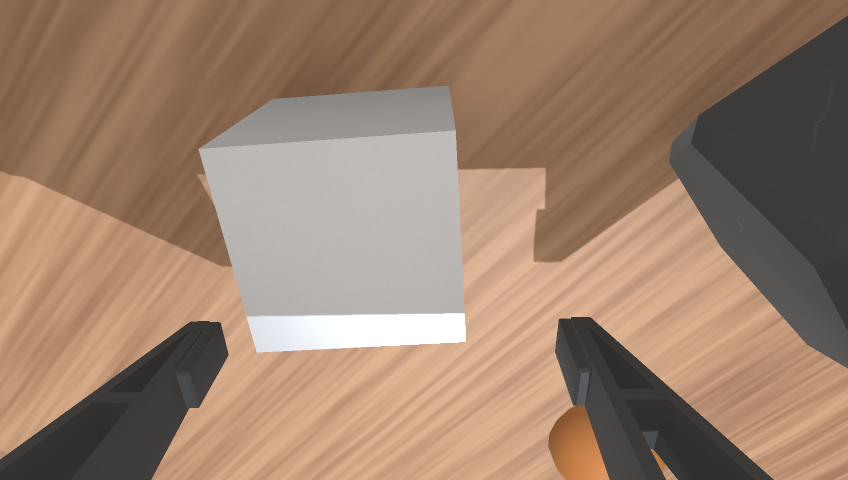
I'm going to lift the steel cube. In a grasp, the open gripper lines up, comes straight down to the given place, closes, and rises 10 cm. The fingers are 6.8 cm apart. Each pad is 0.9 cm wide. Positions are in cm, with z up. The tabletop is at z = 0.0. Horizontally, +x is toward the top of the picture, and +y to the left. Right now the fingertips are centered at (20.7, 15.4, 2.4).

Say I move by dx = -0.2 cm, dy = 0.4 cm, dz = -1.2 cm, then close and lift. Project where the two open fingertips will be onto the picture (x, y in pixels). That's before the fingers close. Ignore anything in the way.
(230, 312) and (527, 308)

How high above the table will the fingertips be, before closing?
1.2 cm

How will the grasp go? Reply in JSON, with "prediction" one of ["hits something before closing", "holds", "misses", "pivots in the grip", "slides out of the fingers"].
{"prediction": "misses"}

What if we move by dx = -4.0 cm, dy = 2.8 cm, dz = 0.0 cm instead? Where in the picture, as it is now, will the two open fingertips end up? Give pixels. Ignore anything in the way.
(138, 468) and (417, 467)
